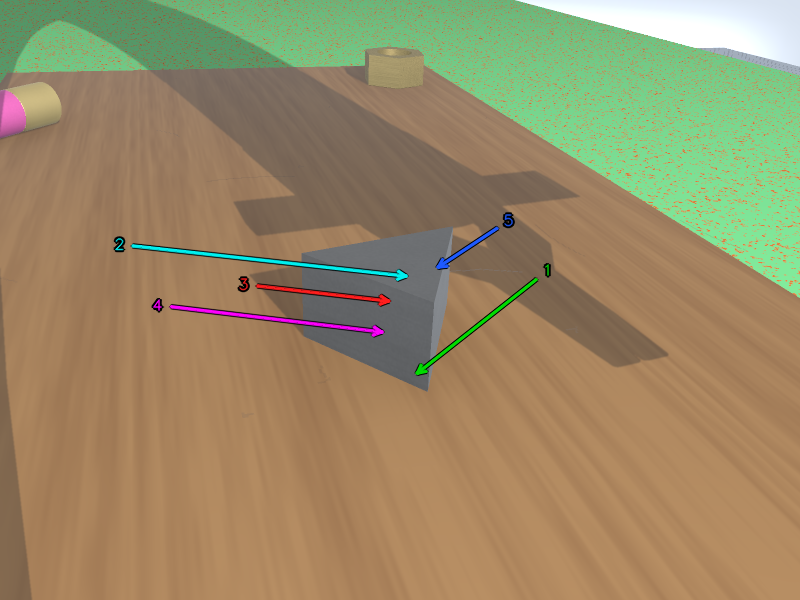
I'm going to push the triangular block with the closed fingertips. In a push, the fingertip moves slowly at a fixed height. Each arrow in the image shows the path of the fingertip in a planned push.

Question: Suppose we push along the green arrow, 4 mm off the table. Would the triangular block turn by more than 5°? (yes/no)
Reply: yes

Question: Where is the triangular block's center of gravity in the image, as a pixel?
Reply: [395, 300]
